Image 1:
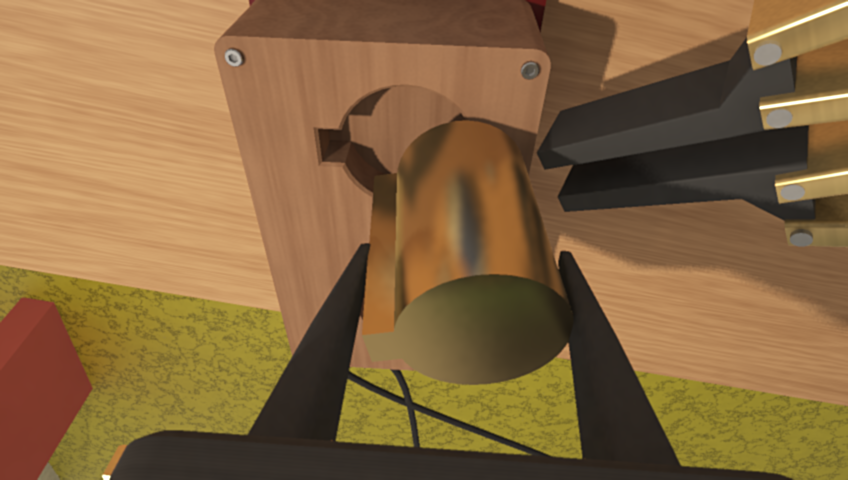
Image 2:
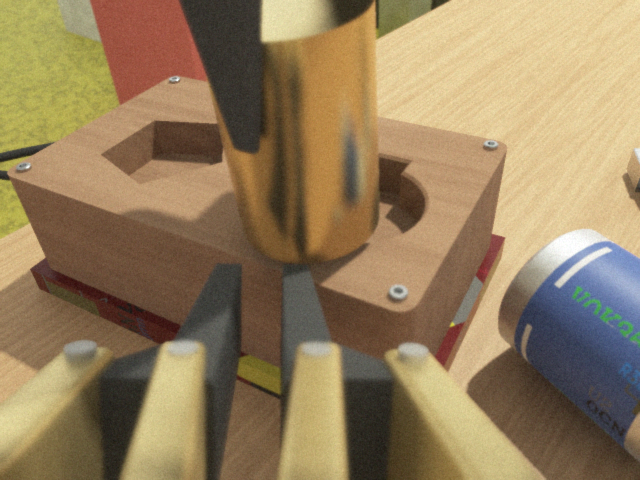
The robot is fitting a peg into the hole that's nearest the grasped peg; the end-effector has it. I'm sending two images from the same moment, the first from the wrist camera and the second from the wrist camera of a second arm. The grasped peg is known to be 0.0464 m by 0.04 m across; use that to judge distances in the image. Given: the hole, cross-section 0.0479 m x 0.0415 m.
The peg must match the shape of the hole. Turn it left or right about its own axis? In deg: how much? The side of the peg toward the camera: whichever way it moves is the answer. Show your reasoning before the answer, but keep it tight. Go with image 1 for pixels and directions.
Across its leading end, its midline runs from (387, 187) to (535, 167)
Matched to the hole, that would run from (386, 177) to (533, 178)
So it's rolled about 10° left
Final answer: 10 deg right
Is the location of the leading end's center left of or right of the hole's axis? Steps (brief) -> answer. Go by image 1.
Leading end at (460, 178), hole at (406, 151)
Gap along the axis ≈ 3.2 mm
Pushed straight in, it lands at (460, 172)
Its miss has a component of 55.1 px right
Scale that way ≈ 3.19 px/mm
Offset = 55.1 / 3.19 = 17.3 mm
Final answer: Right
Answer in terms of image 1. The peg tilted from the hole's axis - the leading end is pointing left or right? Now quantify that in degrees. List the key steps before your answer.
Leading end at (460, 178)
50 mm back along its center line: (477, 299)
If it were straight, that would be at (462, 298)
The difference has a component of 15.8 px right
At about 4.19 px/mm, that's 15.8 / 4.19 = 3.8 mm
Its rear end leans asin(3.8 / 50) = 4° that way, so its leading end points left
Final answer: 4 deg left
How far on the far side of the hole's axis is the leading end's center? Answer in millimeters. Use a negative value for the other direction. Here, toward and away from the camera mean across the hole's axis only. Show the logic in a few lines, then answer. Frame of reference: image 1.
Image 1: leading end at (460, 178), hole at (406, 151)
Image 2: leading end at (310, 214), hole at (357, 198)
Let g be the gap along the axis, d the offset away from image 1's camera, and s the offset to the right in image 1
s ≈ 17.3 mm
In image 1 it looks 5.7 mm out along the axis: 0.53 g + 0.84 d - 0.09 s = 5.7
In image 2 it looks -4.5 mm out along the axis: 0.82 g + 0.26 d - 0.51 s = -4.5
Solving: g = 3.2 mm, d = 6.6 mm
Final answer: +6.6
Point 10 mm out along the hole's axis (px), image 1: (404, 169)
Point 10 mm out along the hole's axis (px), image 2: (357, 171)
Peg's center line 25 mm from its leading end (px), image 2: (301, 141)
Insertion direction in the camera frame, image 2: [0.05, 0.78, 0.62]
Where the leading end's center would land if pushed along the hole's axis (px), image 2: (311, 223)
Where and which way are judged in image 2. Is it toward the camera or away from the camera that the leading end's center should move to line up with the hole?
Away
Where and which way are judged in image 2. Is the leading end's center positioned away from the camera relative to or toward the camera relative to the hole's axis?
Toward
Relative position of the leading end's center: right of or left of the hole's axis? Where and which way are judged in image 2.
Left
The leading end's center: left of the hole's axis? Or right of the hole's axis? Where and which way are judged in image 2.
Left
